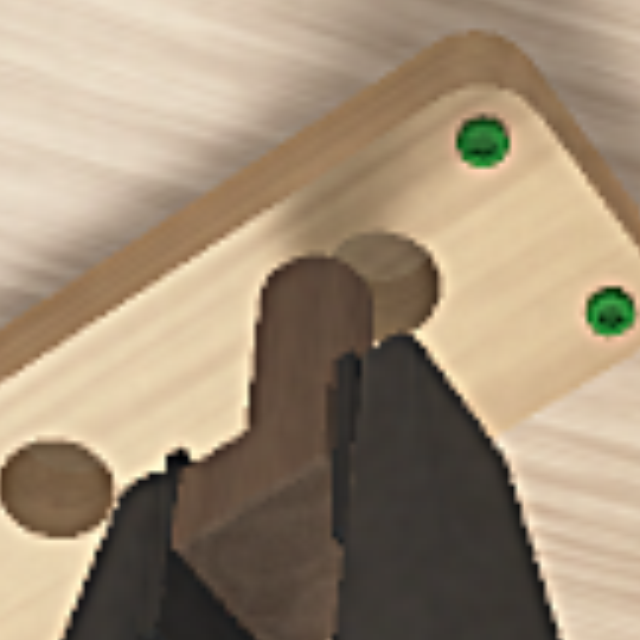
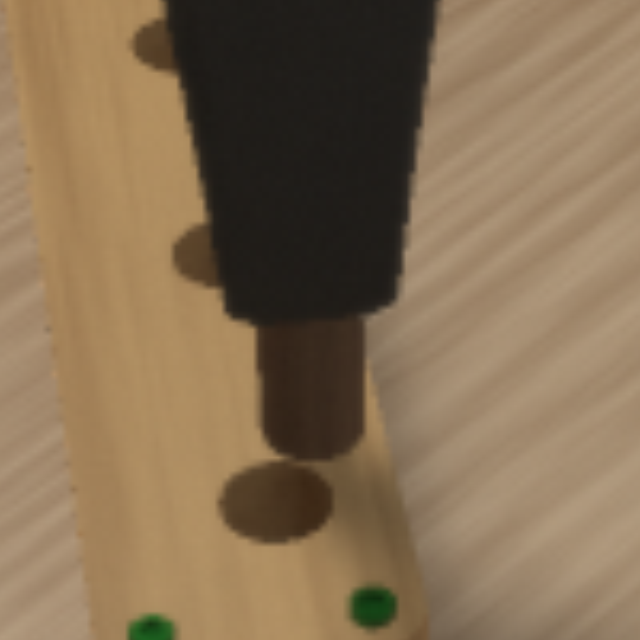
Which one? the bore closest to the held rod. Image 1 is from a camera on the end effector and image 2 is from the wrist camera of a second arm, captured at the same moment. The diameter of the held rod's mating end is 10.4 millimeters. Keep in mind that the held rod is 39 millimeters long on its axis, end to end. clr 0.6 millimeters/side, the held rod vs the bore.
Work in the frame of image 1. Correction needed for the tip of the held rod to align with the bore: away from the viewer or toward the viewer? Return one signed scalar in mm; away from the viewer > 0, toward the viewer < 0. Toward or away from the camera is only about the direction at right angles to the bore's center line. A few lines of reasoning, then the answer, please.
Image 1: tip at [315, 306], bore at [379, 286]
Image 2: tip at [312, 425], bore at [276, 501]
Let g be the gap along the axis, d the offset away from image 1's camera, and s the offset to the right in image 1
s ≈ -5.8 mm
In image 1 it looks 1.7 mm out along the axis: 0.48 g + 0.88 d + 0.03 s = 1.7
In image 2 it looks 7.4 mm out along the axis: 0.7 g + 0.36 d - 0.61 s = 7.4
Solving: g = 6.1 mm, d = -1.2 mm
Answer: 1.2
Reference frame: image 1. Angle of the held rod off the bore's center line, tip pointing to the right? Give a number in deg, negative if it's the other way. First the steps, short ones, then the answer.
Tip at [315, 306]
30 mm back along its center line: [305, 499]
If it were straight, that would be at [305, 499]
The difference has a component of 0.0 px to the left
At about 12.97 px/mm, that's 0.0 / 12.97 = 0.0 mm
Its tail end leans asin(0.0 / 30) = 0° that way
Answer: 0
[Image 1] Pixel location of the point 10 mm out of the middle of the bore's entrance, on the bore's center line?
[380, 341]
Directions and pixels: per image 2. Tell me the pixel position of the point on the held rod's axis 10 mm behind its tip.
[310, 350]
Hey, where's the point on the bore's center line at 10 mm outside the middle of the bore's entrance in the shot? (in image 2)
[272, 429]
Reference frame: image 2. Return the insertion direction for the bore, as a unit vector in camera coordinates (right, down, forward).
[-0.01, 0.67, 0.75]
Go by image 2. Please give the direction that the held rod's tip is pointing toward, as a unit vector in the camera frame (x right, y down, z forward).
[-0.01, 0.67, 0.75]
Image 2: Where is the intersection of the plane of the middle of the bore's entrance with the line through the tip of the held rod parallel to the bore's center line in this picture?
[314, 468]
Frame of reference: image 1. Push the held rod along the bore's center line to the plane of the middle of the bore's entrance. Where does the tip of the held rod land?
[317, 273]
